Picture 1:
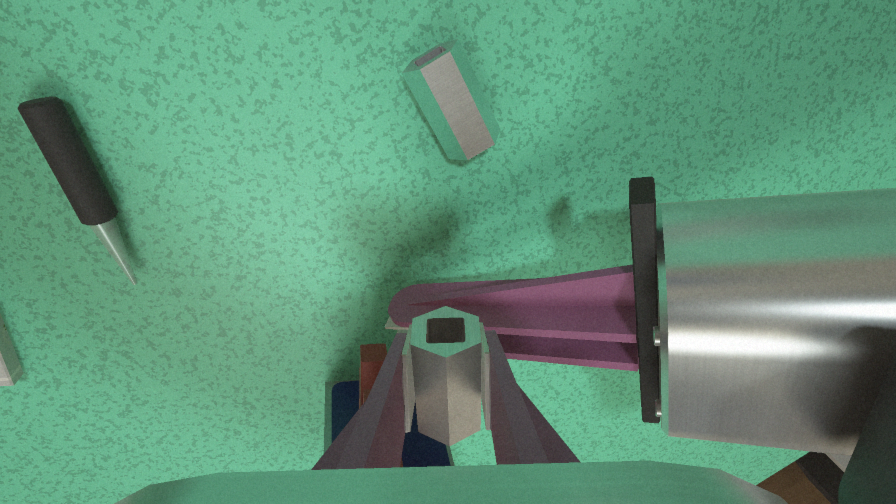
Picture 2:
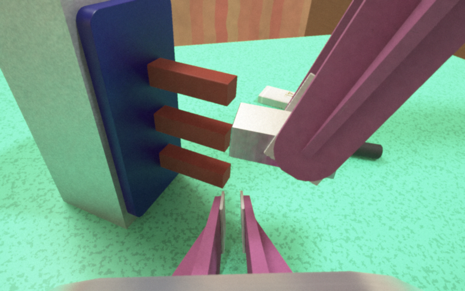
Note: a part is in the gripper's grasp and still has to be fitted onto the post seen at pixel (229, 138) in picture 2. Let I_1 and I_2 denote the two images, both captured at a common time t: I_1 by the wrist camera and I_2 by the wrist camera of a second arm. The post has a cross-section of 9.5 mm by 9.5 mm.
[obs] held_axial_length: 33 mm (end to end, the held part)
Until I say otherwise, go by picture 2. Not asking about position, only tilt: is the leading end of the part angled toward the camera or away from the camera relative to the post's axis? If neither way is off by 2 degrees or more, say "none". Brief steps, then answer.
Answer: If it were straight, the part would be seen about 74° from end-on
It's seen about 80° from end-on
Its rear end leans 80 - 74 = 6° away from the camera, so its leading end points toward the camera
Answer: toward
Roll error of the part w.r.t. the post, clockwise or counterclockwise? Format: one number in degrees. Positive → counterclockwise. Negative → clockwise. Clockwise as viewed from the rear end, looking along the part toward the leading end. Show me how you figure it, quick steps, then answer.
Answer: Across its leading end, its midline runs from (233, 156) to (239, 104)
Matched to the post, that would run from (234, 153) to (238, 106)
So it's rolled about 11° clockwise
Answer: -11
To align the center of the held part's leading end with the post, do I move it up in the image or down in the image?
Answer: down
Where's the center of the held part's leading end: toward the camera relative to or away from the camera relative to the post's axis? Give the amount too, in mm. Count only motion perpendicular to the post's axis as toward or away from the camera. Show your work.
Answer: Picture 2: leading end at (236, 131), post at (229, 138)
Picture 1: leading end at (449, 417), post at (378, 399)
Let g be the gap along the axis, d the offset away from picture 2's camera, and s the offset downward in picture 2
s ≈ -3.3 mm
In picture 2 it looks 1.7 mm out along the axis: 0.96 g + 0.29 d = 1.7
In picture 1 it looks 20.6 mm across the axis (right is positive): -0.86 d + 0.51 s = 20.6
Solving: g = 9.6 mm, d = -25.9 mm
Answer: 25.9 mm toward
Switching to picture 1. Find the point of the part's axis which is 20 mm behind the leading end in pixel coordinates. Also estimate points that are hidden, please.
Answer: (447, 366)
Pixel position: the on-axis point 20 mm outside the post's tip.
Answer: (380, 351)
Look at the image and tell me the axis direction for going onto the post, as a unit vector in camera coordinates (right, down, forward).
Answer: [-0.10, 0.87, 0.48]
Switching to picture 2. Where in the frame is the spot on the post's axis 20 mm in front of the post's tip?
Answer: (273, 151)
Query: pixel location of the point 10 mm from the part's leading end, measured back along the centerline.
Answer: (265, 137)
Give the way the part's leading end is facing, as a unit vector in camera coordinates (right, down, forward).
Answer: [-0.96, -0.21, 0.17]
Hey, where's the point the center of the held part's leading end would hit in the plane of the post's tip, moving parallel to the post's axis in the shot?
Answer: (210, 123)
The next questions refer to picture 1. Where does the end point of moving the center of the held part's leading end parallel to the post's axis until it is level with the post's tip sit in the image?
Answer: (446, 439)
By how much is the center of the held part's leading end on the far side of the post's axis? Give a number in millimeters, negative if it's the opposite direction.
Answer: -14.1
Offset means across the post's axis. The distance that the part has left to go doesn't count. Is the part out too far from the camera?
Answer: No
